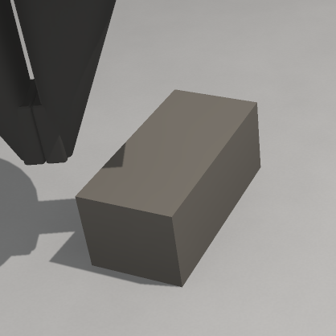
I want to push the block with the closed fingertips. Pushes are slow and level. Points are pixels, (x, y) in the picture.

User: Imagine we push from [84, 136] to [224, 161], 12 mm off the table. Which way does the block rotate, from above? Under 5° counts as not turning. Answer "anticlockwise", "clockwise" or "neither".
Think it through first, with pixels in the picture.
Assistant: In the picture, it goes mostly right.
The center of mass is at [178, 180]. Projected to the push's height, it's at [178, 185].
The push's line passes above the center of mass.
Pushing right, above the center of mass, turns it clockwise.
Answer: clockwise
